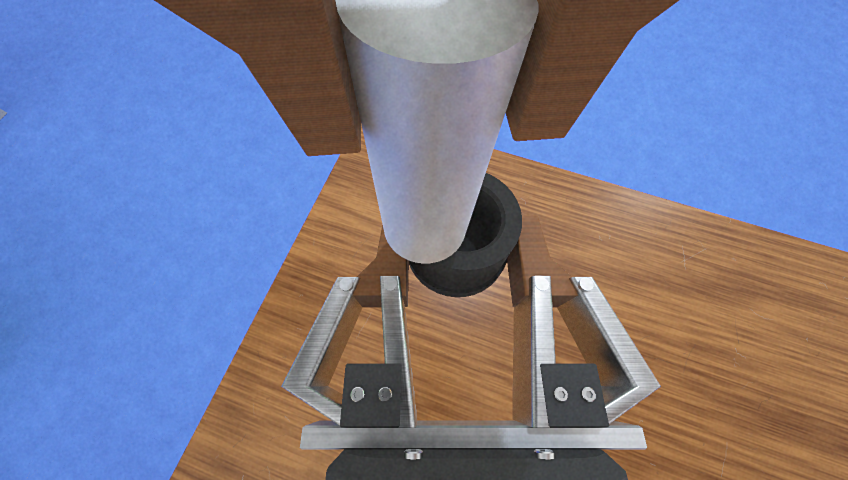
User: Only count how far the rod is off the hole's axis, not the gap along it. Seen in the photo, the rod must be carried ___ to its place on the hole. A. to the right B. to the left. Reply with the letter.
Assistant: A

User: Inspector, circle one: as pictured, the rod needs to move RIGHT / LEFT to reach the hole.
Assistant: Right

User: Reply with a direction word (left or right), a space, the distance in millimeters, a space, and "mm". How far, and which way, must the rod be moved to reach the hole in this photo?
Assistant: right 12 mm

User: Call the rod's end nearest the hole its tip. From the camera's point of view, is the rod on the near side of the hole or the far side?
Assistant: The near side.
